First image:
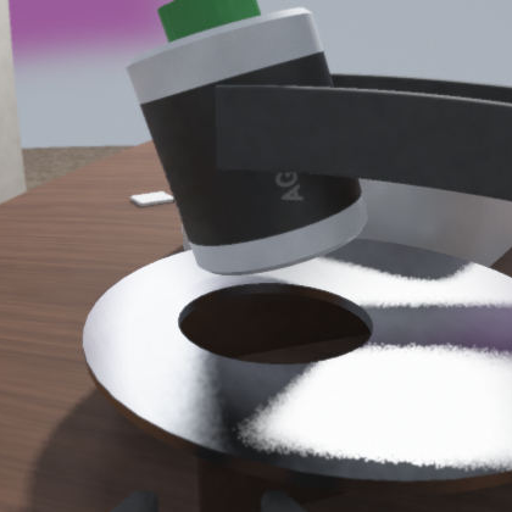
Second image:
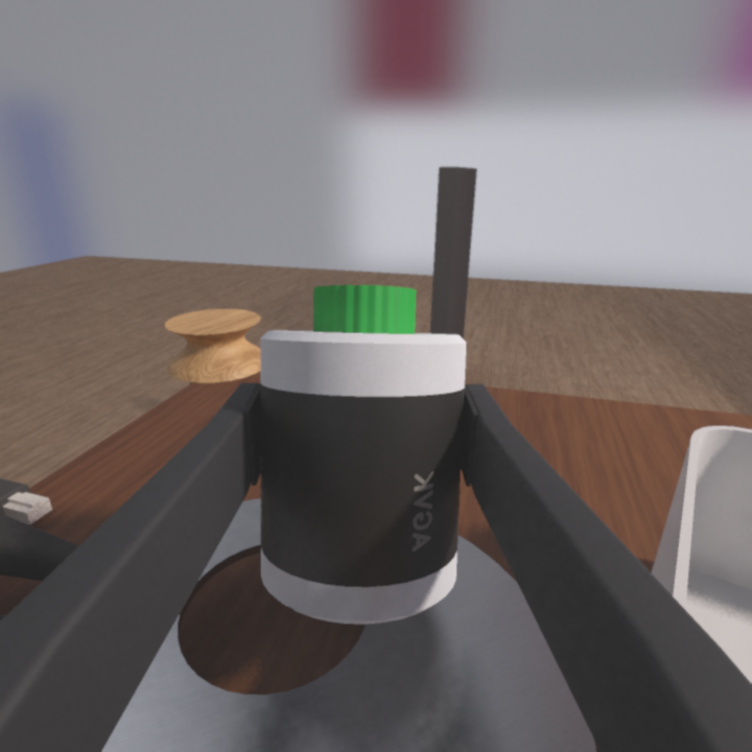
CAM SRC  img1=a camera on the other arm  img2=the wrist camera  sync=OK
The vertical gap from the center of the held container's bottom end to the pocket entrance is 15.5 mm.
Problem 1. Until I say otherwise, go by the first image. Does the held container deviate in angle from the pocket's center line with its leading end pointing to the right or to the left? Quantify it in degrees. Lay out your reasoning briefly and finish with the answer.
Leading end at [282, 241]
50 mm back along its center line: [236, 92]
If it were straight, that would be at [285, 86]
The difference has a component of 49.4 px to the left
At about 3.39 px/mm, that's 49.4 / 3.39 = 14.6 mm
Its tail end leans asin(14.6 / 50) = 17° that way, so its leading end points to the right
Answer: 17 degrees right
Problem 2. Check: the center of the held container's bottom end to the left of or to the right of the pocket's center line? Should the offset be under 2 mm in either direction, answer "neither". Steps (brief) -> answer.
Leading end at [282, 241], pocket at [275, 318]
Gap along the axis ≈ 15.5 mm
Pushed straight in, it lands at [281, 286]
Its miss has a component of 4.8 px to the right
Scale that way ≈ 3.21 px/mm
Offset = 4.8 / 3.21 = 1.5 mm
Answer: neither
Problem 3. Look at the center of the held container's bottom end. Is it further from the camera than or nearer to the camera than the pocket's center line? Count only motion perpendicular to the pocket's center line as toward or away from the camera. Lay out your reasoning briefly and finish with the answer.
The first image: leading end at [282, 241], pocket at [275, 318]
The second image: leading end at [359, 571], pocket at [275, 604]
Let g be the gap along the axis, d the offset away from the first image's camera, and s the offset to the right in the first image
s ≈ 1.5 mm
In the first image it looks 24.8 mm out along the axis: 0.91 g + 0.41 d = 24.8
In the second image it looks 24.6 mm across the axis (right is positive): 0.96 d - 0.27 s = 24.6
Solving: g = 15.5 mm, d = 26.0 mm
Answer: further
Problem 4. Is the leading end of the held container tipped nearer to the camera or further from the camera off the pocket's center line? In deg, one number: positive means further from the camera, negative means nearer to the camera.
-1
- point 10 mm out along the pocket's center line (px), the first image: [276, 286]
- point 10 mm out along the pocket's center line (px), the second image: [273, 580]
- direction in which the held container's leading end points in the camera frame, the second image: [-0.02, 0.99, 0.11]
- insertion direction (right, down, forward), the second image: [-0.01, 0.92, 0.39]
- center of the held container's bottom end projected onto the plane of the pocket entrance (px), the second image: [359, 610]
